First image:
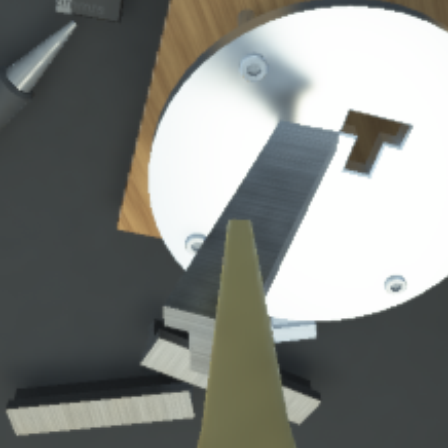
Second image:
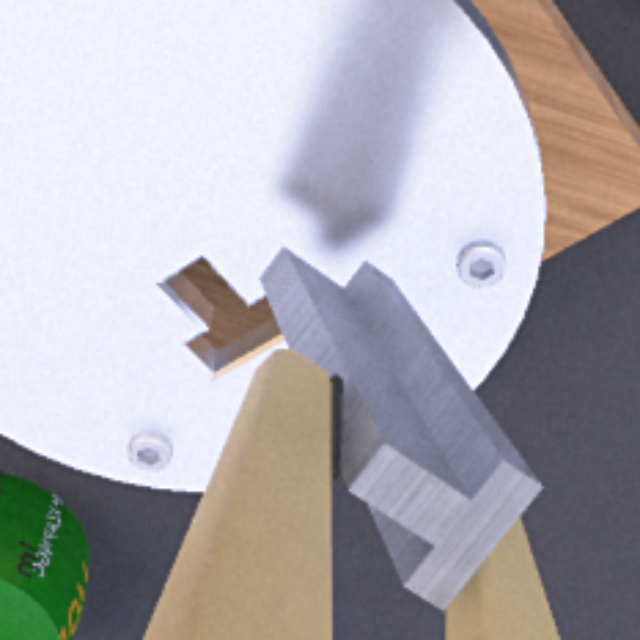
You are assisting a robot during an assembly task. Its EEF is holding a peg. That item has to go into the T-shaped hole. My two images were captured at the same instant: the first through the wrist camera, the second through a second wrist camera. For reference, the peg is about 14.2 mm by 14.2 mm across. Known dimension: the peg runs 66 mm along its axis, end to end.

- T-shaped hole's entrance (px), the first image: (368, 146)
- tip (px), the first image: (307, 152)
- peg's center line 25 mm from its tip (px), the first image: (275, 211)
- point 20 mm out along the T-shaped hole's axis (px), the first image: (384, 190)
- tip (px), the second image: (315, 292)
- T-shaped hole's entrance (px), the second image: (220, 312)
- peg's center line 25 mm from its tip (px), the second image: (349, 355)
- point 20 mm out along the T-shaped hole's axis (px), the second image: (203, 405)
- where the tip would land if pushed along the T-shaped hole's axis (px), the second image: (319, 251)
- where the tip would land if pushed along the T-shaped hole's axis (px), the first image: (302, 132)

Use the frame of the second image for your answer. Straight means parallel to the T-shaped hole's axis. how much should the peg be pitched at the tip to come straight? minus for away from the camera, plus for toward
+20.1°

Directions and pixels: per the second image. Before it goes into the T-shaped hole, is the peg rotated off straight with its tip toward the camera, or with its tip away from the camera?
It's rotated with its tip away from the camera.

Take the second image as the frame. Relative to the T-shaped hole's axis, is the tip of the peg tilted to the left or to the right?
left

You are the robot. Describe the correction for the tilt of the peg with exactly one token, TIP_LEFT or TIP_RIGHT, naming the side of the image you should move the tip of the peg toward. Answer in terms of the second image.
TIP_RIGHT

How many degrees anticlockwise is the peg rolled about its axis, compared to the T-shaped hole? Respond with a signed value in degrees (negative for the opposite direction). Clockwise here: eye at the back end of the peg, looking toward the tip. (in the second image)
15.0

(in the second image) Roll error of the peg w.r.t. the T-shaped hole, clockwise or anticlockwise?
anticlockwise

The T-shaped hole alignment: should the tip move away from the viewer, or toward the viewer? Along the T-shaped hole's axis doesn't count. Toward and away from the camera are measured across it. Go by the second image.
away

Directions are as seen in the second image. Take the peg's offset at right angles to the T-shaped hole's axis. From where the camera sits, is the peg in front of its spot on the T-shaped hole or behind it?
in front

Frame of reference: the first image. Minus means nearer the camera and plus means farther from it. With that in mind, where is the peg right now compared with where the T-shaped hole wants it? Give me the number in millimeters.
-9.4 mm

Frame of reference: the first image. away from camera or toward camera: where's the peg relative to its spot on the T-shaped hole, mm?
toward camera, 9.4 mm
